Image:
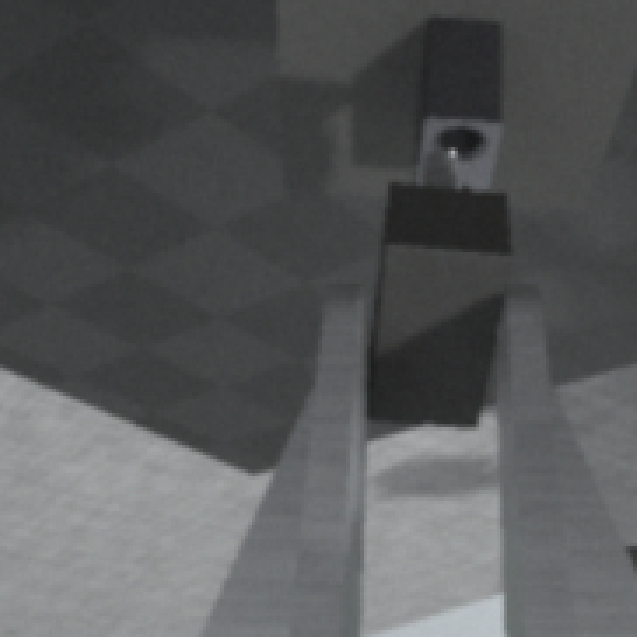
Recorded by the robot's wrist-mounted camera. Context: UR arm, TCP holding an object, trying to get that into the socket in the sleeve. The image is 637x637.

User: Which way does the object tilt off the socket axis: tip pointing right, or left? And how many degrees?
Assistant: left, 1°
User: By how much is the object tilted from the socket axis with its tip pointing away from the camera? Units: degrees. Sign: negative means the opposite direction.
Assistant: 22
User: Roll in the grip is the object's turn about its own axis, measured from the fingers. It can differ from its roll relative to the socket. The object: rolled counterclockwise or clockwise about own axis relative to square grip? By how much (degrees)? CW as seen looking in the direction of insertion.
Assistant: clockwise, 7°
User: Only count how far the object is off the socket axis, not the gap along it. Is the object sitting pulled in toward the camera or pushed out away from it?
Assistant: Pulled in toward the camera, 5.0 mm.
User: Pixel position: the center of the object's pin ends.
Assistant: [433, 206]
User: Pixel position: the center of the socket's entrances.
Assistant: [455, 171]
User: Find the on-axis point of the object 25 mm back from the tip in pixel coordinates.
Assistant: [434, 334]
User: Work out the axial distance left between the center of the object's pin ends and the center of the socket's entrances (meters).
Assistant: 0.0091 m
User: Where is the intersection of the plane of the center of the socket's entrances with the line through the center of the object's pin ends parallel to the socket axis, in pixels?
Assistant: [434, 148]
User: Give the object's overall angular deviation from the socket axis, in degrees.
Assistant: 22°
